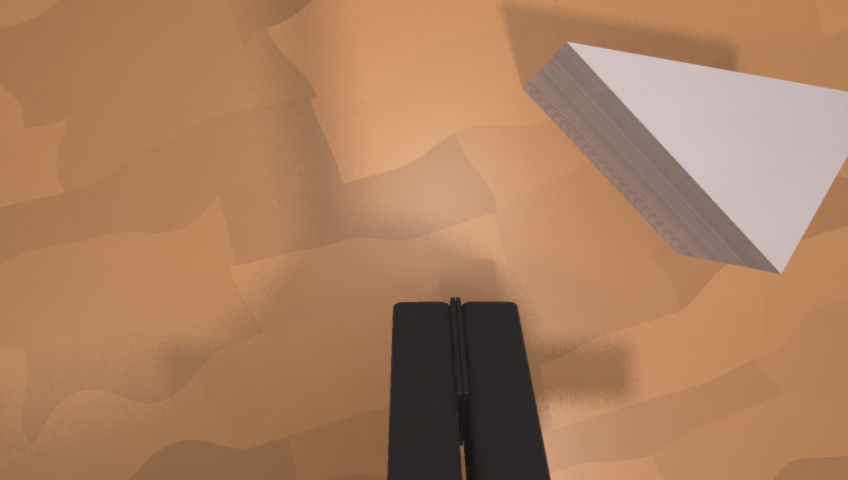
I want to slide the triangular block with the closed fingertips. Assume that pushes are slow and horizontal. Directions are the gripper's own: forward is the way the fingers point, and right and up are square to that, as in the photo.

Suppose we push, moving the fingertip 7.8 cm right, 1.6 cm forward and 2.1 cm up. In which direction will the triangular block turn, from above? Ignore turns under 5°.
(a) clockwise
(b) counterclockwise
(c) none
b

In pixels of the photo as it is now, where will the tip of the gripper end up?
(774, 214)
